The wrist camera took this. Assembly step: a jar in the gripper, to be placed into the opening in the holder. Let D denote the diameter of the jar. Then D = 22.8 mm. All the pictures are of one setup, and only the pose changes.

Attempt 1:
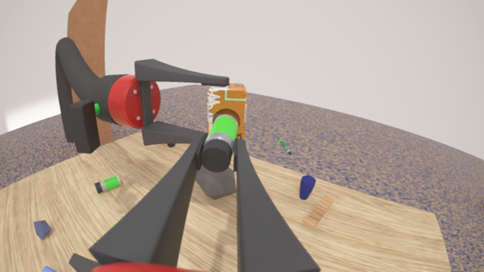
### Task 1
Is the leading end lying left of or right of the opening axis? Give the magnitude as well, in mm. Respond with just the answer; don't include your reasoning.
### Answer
0 mm

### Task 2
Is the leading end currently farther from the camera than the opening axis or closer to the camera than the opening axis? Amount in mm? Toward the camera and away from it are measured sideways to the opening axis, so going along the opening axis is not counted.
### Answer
Farther, 2 mm

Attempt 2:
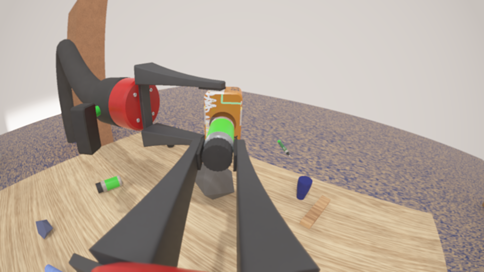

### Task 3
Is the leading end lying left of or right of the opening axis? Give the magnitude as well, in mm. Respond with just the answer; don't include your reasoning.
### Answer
0 mm

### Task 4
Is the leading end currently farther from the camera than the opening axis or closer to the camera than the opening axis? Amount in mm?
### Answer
0 mm

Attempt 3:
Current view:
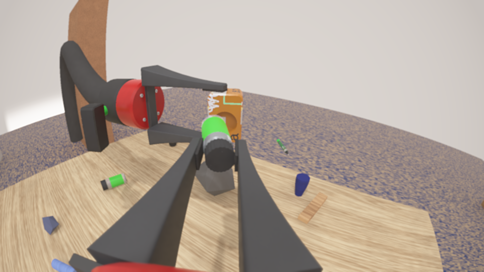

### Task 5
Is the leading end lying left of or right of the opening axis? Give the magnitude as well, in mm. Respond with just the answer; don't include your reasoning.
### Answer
Left, 11 mm

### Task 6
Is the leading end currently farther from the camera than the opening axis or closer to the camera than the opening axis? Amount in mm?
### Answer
Closer, 5 mm

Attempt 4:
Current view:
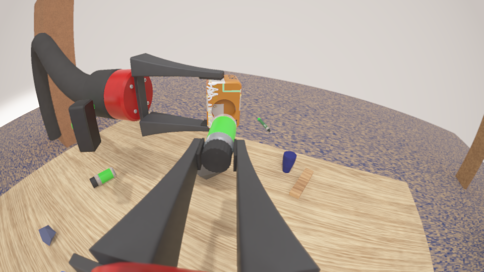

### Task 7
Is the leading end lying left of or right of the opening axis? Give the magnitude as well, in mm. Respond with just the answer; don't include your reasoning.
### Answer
Left, 2 mm

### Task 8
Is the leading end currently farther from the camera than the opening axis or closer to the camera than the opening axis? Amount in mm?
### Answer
0 mm

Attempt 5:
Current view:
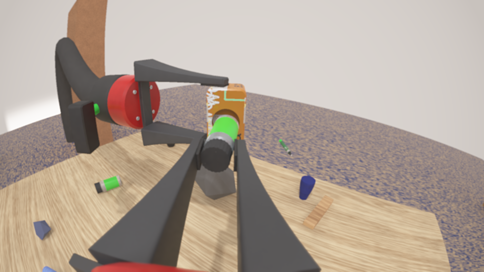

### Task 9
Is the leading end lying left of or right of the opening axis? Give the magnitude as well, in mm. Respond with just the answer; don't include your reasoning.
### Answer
Right, 2 mm

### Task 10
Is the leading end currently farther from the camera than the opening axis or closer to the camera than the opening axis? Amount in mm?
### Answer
Farther, 2 mm

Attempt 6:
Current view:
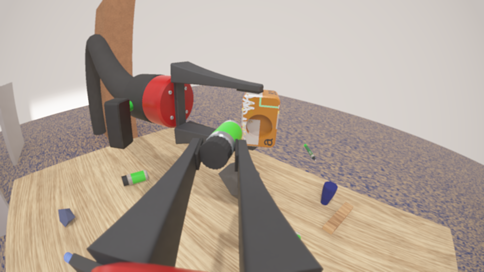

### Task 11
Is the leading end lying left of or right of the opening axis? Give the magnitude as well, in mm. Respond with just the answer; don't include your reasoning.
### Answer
Left, 25 mm

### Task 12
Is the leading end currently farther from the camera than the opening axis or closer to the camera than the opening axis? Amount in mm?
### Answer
Farther, 5 mm

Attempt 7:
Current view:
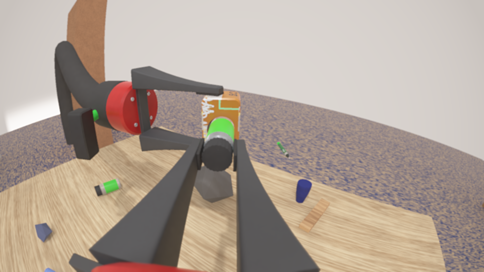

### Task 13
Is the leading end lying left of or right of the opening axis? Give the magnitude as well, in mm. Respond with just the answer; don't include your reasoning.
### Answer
Right, 1 mm

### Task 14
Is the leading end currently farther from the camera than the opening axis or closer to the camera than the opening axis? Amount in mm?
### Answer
Closer, 4 mm

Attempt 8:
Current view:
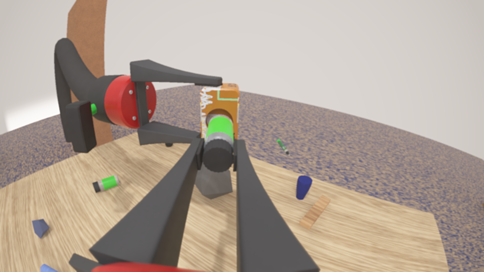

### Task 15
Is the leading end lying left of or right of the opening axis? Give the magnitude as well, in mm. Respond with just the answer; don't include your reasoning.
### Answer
Right, 2 mm

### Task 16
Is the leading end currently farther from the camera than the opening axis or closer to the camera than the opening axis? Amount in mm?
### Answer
Farther, 2 mm
